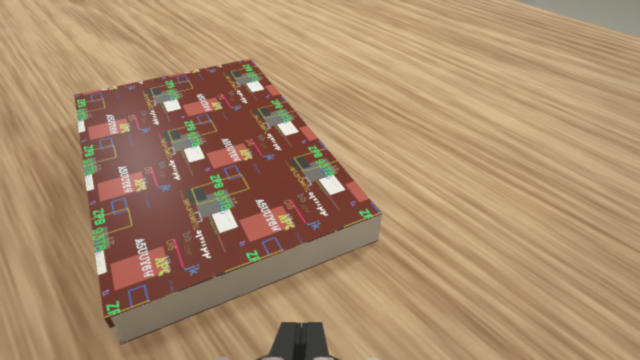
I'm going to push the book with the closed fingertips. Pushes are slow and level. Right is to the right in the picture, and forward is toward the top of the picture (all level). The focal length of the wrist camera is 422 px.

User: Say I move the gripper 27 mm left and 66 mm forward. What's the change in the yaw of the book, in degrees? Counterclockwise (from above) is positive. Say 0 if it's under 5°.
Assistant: 0
